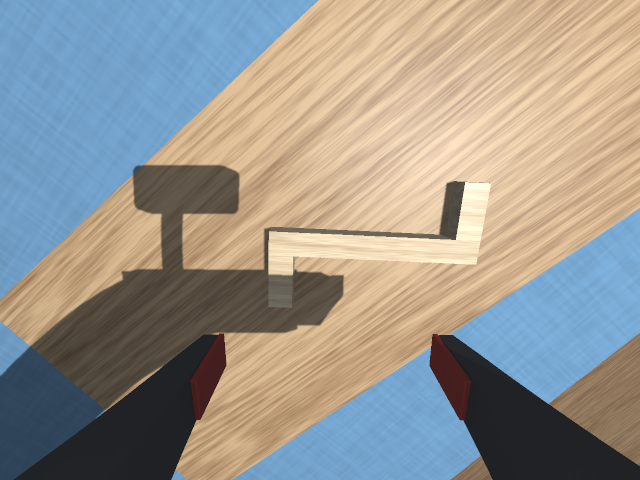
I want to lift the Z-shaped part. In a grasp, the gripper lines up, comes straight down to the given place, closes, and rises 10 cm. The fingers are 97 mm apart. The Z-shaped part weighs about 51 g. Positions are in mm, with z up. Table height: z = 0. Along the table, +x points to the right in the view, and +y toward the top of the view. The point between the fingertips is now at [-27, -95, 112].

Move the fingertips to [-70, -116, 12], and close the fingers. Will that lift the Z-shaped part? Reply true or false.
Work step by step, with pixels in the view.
Open fingertips: [213, 299] and [331, 299]
Their height above the table: 12 mm
Way in: clear.
The fingers overlap it by 6 mm from their tips.
Width at the pads: 19 mm
Once gripped, the pads press on it head-on.
Weight: about 51 g
Center of mass: [371, 245], 86 mm horizontally from the middle of where it's gripped
The pads can hold that.
Answer: true

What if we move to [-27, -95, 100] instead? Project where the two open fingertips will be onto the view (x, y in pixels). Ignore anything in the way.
[232, 336] and [422, 336]

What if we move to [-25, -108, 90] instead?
[242, 346] and [416, 346]
